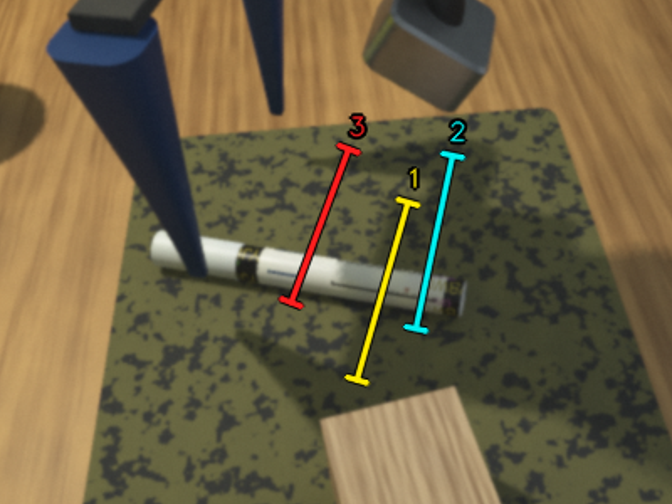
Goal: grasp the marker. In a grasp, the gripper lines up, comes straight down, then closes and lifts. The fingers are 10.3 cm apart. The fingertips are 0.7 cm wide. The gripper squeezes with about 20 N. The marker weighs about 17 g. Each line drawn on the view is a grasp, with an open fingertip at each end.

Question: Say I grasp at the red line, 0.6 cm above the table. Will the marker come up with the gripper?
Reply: Yes.
